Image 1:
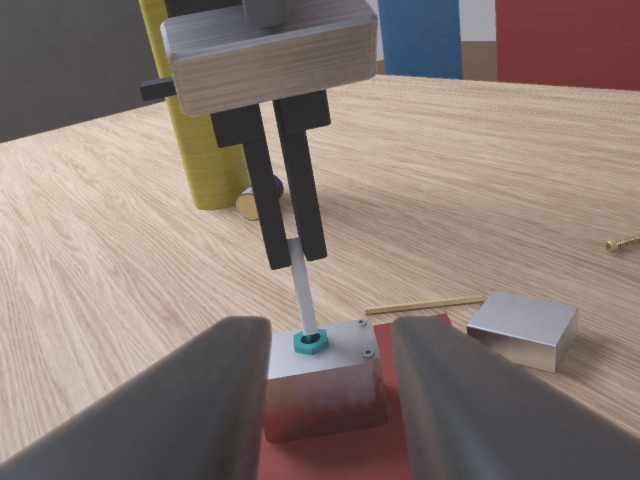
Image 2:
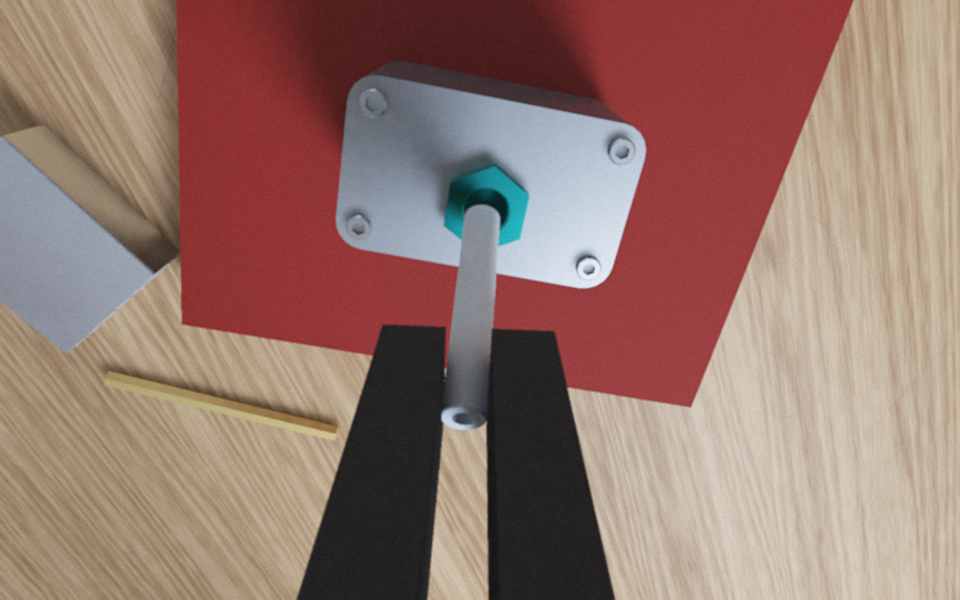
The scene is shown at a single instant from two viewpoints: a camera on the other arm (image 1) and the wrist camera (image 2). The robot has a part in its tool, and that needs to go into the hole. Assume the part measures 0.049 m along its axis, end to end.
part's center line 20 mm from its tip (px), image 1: (303, 294)
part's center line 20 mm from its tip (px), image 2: (475, 287)
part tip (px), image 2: (482, 218)
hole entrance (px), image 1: (310, 337)
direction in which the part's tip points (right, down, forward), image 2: [0.06, -0.75, 0.66]

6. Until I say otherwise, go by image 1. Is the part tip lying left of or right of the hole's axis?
right

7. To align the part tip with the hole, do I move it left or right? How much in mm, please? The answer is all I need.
1 mm left

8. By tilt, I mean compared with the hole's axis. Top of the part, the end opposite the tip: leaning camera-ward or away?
Away
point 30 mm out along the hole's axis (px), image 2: (487, 262)

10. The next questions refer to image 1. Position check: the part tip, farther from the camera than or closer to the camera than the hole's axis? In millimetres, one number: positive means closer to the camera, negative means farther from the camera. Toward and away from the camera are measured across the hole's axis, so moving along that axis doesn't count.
-1

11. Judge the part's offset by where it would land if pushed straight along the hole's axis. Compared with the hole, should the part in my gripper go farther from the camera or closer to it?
It should go closer to the camera.
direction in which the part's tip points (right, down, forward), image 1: [0.18, 0.98, 0.00]
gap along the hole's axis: 2 mm
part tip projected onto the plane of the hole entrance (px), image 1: (311, 336)
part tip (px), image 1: (310, 333)
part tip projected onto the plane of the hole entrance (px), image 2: (482, 216)
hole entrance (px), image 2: (486, 211)
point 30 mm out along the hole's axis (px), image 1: (299, 286)

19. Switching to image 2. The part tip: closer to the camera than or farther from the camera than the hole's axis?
farther

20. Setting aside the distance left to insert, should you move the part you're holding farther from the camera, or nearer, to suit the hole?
Nearer
